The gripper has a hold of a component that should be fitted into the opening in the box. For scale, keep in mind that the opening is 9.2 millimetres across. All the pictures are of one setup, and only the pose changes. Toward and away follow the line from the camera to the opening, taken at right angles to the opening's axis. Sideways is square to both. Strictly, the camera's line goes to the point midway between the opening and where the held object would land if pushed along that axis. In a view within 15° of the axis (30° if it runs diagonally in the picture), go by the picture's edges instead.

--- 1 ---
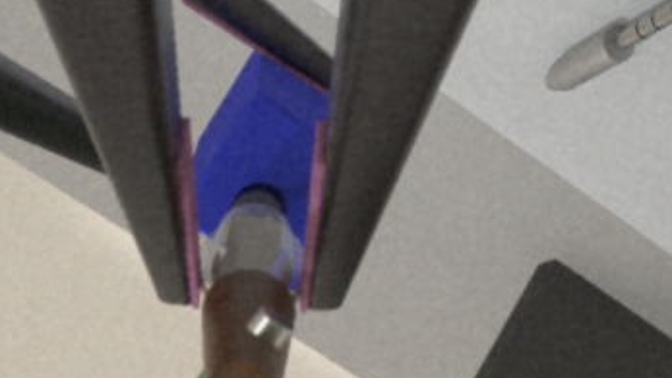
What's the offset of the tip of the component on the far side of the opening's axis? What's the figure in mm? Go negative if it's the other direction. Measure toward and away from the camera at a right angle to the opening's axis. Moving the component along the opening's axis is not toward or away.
0.3

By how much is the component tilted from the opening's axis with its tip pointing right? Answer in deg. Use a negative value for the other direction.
0

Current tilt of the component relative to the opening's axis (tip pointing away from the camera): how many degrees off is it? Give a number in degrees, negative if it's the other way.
0

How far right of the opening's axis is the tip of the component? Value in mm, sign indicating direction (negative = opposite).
-0.4

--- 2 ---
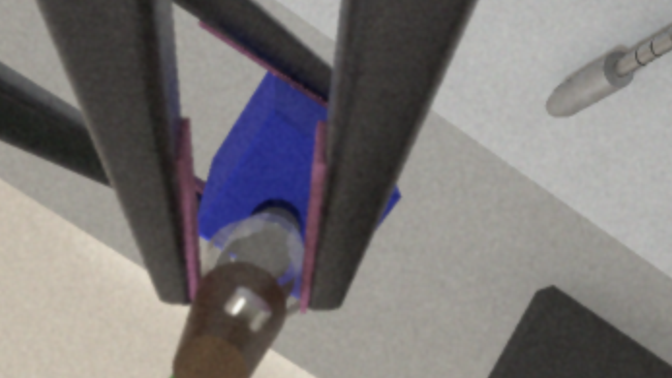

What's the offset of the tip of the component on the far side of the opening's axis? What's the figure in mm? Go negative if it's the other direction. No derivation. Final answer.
-0.1

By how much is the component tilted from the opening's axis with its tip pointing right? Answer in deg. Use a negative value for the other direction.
7

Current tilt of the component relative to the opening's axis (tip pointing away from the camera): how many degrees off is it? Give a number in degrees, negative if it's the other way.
4

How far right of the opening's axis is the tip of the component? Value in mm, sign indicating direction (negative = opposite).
0.2

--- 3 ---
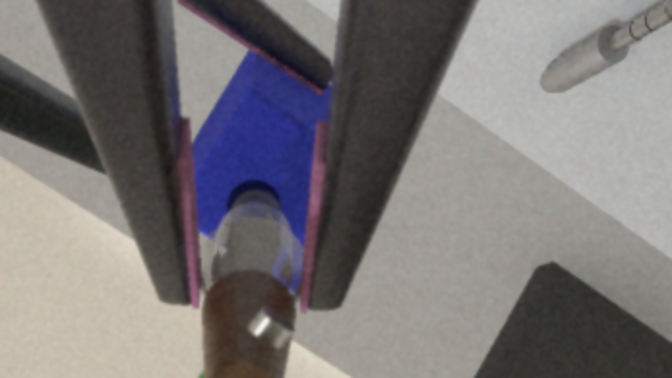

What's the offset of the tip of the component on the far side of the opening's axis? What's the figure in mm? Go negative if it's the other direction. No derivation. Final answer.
-0.1

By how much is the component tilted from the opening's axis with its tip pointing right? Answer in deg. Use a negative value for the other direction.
0

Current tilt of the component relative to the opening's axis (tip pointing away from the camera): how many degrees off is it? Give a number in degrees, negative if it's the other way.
0

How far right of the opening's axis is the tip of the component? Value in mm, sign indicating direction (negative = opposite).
0.4

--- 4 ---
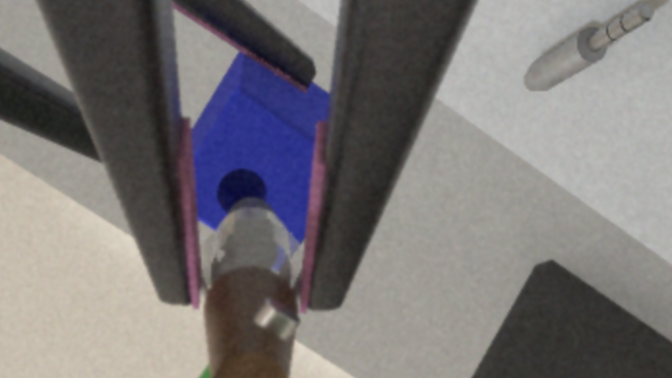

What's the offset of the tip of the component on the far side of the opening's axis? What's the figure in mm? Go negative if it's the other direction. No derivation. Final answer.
-2.0

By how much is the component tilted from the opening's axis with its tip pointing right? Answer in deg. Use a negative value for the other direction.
-1

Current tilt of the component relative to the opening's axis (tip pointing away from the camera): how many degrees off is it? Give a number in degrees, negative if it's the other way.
2

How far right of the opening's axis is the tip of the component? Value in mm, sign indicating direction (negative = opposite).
2.2

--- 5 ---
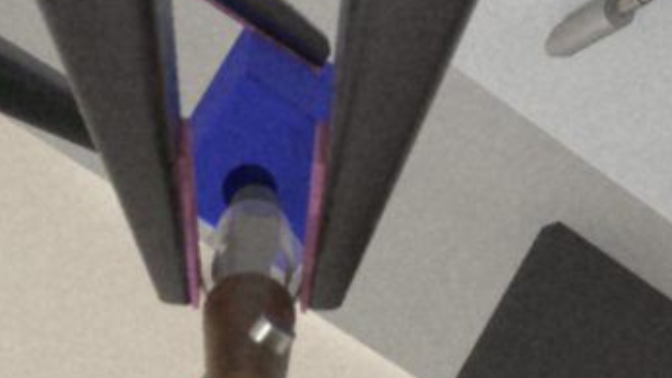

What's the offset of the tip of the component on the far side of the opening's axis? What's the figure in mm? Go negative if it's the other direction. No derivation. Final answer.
1.4

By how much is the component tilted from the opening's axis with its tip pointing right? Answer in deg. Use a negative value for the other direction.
-1

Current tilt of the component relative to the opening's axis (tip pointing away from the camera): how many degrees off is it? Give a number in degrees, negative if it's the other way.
0

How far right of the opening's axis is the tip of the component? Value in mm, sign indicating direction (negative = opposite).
1.2

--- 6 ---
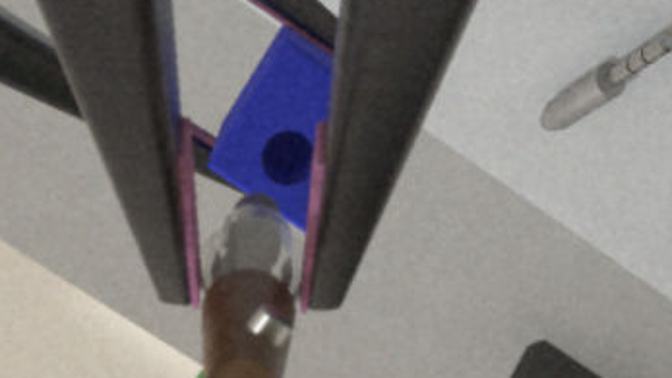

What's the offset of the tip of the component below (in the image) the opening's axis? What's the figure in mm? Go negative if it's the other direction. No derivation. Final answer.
6.7

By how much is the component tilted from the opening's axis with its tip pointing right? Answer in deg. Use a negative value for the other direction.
0

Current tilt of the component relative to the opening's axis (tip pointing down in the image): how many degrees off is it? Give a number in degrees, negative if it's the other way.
-5

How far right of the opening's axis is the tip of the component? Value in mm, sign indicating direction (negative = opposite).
-5.0

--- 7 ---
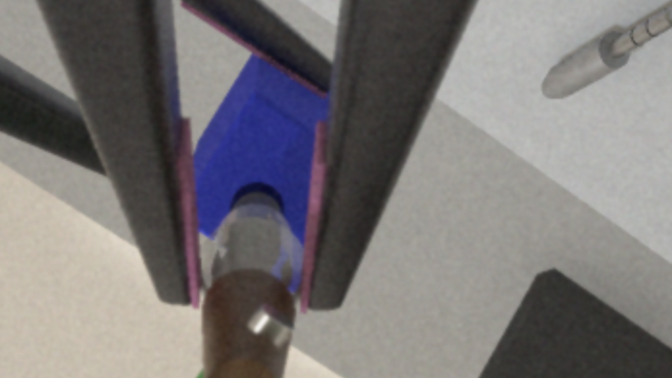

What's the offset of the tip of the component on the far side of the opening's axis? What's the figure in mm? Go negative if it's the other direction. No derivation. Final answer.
0.0

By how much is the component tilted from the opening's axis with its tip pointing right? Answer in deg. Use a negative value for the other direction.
0

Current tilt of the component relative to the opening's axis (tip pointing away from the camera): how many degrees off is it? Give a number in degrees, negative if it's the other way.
0

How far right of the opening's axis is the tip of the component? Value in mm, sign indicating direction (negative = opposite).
0.0

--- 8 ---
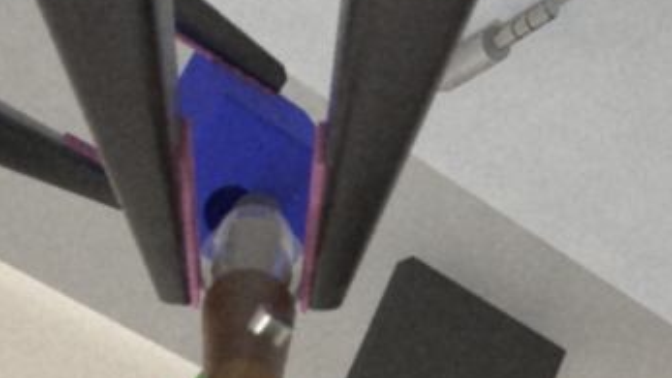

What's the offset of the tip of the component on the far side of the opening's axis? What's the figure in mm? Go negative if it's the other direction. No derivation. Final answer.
1.5

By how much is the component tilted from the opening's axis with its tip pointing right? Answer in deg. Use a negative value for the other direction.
8

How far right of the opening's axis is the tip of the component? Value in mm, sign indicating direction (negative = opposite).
4.0
